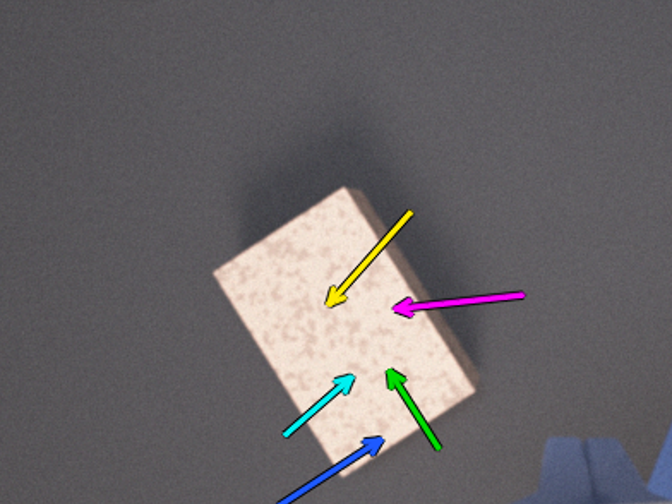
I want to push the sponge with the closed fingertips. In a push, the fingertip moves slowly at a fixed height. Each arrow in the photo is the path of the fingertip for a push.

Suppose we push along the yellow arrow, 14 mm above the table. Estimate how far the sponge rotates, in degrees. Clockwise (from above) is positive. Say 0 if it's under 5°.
-27
